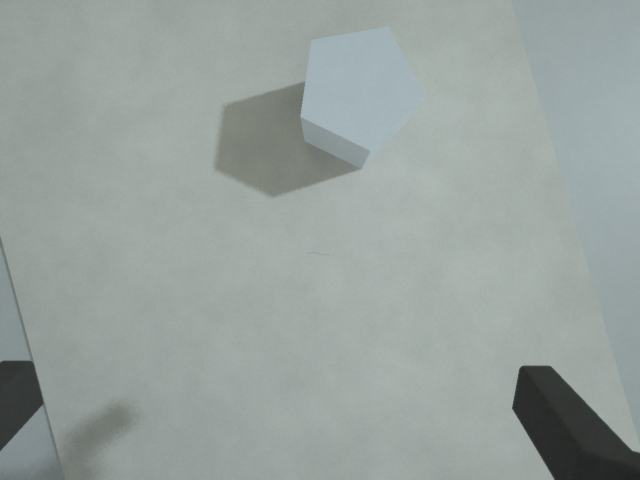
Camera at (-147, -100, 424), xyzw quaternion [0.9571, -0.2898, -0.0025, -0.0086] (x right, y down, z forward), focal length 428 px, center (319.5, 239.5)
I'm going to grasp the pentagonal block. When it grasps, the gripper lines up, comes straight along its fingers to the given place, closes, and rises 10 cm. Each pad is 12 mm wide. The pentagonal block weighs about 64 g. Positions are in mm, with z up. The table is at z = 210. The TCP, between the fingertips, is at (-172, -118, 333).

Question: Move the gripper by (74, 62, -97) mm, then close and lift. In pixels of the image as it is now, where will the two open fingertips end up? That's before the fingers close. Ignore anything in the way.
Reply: (247, 104) and (477, 105)

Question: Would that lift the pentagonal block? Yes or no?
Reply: Yes

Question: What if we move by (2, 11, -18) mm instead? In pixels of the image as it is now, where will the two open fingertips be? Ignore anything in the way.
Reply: (70, 320) and (466, 324)

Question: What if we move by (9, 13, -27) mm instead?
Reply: (105, 294) and (471, 297)
